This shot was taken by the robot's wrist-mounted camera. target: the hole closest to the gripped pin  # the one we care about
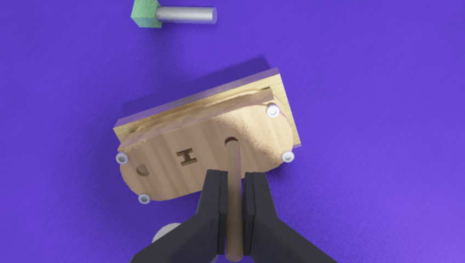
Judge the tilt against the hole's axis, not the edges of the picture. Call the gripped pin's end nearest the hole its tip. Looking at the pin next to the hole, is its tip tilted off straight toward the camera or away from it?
Its tip is tilted off toward the camera.

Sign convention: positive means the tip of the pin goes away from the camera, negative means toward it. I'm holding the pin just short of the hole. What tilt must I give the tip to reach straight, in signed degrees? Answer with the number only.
18

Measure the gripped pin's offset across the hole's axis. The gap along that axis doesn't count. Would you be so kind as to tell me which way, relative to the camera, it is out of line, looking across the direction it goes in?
Toward the camera

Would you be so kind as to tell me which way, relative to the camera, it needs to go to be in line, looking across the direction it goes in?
Away from the camera

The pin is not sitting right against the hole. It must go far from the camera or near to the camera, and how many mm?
Far from the camera, by 5 mm.
